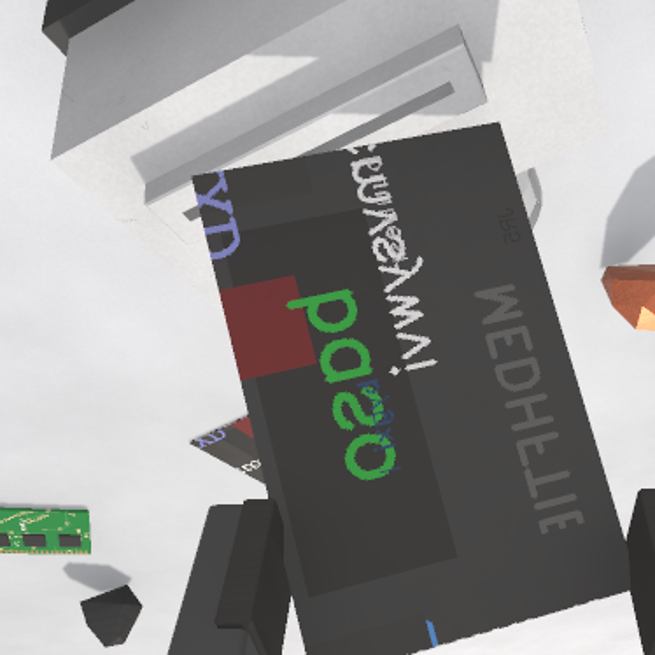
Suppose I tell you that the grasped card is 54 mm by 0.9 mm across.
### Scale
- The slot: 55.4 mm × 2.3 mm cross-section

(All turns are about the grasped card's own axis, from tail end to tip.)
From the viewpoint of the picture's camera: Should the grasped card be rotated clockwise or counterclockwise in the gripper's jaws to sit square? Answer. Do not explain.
counterclockwise
